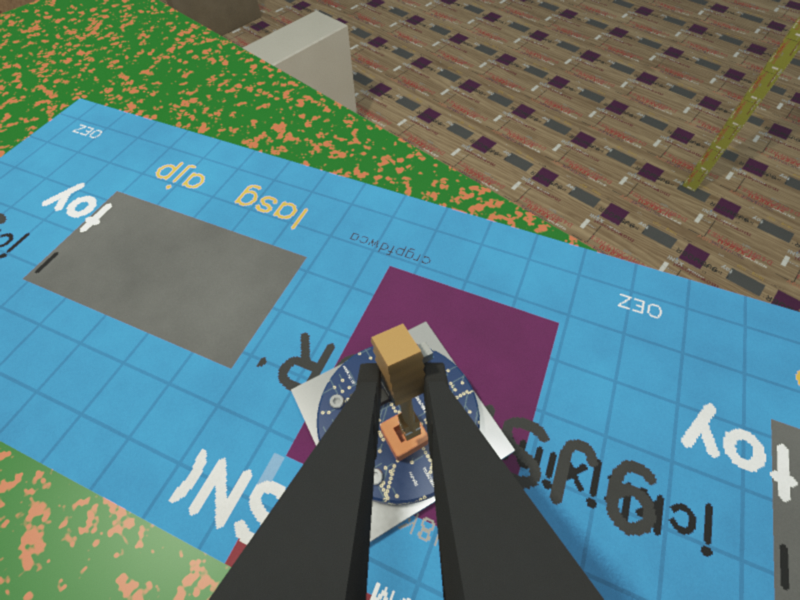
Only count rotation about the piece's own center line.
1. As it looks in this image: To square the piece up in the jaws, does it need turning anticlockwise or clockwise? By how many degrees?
clockwise, 25.3 deg

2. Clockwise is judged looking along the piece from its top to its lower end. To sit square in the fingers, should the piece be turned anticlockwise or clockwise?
clockwise
